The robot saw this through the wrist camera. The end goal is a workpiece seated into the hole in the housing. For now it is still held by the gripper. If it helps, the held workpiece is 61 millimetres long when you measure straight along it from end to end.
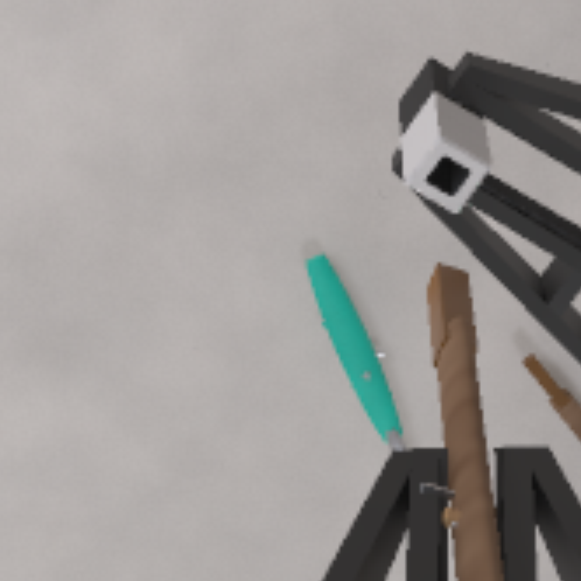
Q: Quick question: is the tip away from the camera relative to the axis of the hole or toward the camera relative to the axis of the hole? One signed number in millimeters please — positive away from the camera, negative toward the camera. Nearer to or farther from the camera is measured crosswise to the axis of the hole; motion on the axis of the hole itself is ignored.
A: 0.5
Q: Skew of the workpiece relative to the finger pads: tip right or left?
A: left
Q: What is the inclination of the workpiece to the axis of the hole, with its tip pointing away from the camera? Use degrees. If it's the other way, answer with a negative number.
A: 0
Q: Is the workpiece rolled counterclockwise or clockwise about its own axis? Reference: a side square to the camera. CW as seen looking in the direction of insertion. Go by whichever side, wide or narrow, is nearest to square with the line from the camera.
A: clockwise
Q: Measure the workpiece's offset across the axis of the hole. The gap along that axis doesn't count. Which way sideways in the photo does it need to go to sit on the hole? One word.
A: right
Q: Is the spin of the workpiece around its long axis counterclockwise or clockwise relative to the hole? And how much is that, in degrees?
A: Can't tell exactly from this view: probably between 9° counterclockwise and 39° counterclockwise. A closer look or another angle would help.
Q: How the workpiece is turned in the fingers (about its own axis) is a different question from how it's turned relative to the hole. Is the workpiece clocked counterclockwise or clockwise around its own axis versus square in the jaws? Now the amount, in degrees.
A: Unclear from this view: somewhere between 44° clockwise and 14° clockwise. A closer look or another angle would help.
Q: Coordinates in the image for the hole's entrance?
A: (448, 176)
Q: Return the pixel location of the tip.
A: (447, 280)
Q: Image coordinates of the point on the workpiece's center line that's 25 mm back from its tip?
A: (460, 405)
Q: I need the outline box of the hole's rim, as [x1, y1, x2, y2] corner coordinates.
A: [425, 155, 471, 196]
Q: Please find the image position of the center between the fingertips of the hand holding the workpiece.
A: (471, 468)
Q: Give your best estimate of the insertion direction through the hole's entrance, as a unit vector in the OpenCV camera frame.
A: [-0.06, -0.33, 0.94]
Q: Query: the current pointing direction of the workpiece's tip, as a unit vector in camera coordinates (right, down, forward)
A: [-0.06, -0.33, 0.94]
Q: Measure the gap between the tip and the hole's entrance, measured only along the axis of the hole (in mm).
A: 25.0
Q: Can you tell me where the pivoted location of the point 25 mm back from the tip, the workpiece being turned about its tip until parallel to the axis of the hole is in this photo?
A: (460, 405)
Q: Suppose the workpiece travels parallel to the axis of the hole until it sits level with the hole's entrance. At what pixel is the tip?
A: (436, 182)
